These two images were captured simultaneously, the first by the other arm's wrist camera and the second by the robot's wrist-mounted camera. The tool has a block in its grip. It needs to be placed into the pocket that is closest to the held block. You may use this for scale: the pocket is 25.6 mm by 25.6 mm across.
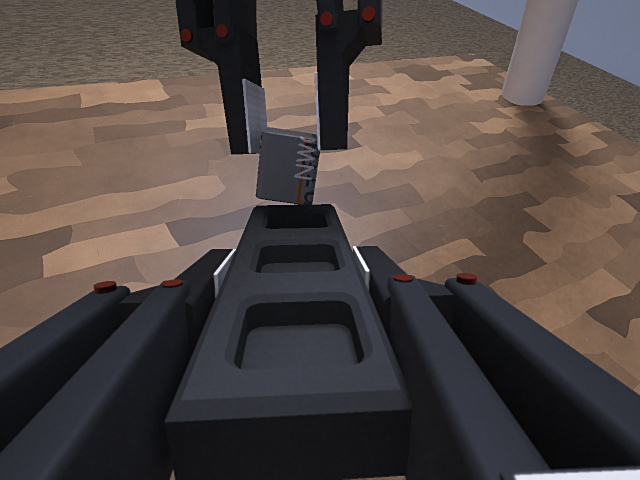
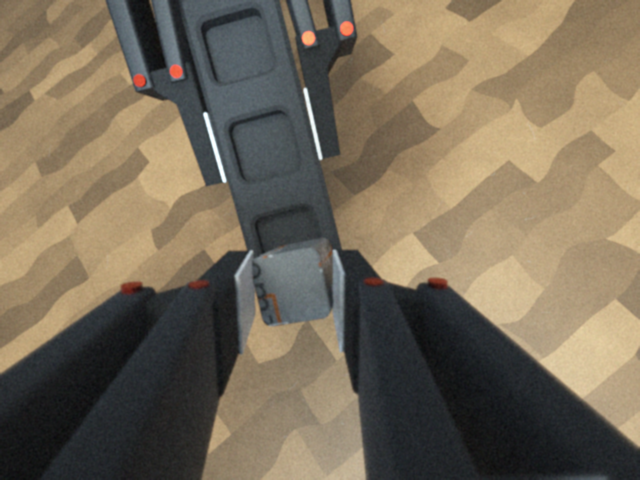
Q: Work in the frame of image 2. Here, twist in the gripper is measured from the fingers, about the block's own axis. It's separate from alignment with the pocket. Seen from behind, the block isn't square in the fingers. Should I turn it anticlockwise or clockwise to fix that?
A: clockwise

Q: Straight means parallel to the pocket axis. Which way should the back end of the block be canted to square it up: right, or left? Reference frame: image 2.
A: It should be canted right.

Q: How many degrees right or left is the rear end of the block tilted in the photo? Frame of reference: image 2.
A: 9° left.

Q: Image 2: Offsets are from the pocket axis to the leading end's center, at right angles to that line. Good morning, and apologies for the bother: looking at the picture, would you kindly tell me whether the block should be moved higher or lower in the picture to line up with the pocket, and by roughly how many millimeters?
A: Higher, by 12 mm

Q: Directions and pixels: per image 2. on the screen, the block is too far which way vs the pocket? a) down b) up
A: a

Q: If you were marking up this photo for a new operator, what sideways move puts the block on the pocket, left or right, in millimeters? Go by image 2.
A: Left, 8 mm

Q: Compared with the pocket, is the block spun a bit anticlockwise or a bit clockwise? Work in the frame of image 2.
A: clockwise

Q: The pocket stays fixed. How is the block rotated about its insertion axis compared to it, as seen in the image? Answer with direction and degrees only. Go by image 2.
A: clockwise 2 degrees
